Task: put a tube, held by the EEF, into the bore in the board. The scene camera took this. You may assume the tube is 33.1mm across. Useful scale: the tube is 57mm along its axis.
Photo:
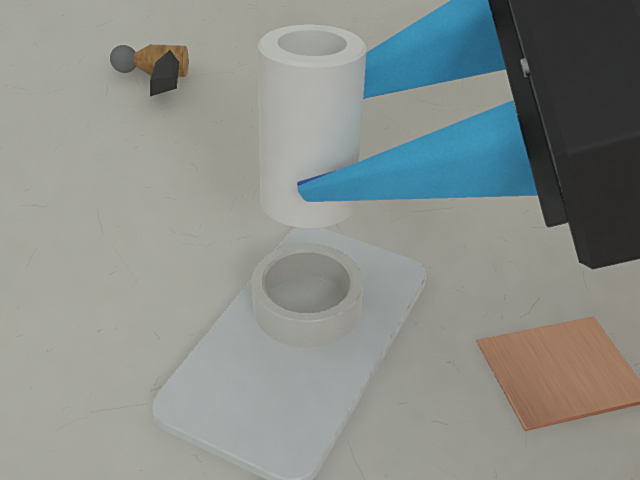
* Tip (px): (308, 200)
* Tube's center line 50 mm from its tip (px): (311, 64)
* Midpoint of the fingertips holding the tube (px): (300, 146)
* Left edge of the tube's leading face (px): (260, 199)
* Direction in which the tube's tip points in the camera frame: [-0.03, 0.81, 0.58]
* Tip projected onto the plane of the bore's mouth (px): (307, 285)
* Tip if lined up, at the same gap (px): (308, 195)
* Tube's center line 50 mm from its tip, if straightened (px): (309, 72)
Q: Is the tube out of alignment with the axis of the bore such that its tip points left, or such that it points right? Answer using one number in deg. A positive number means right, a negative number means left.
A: -0.8
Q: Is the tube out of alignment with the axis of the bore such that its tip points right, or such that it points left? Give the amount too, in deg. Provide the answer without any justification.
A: Left, 0.8 degrees
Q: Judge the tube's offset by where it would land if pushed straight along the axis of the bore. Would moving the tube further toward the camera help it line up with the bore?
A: No
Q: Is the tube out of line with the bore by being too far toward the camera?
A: Yes
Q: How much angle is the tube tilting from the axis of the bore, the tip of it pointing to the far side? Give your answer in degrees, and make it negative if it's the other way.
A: -6.2
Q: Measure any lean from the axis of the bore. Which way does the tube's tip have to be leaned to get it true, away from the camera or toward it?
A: Away
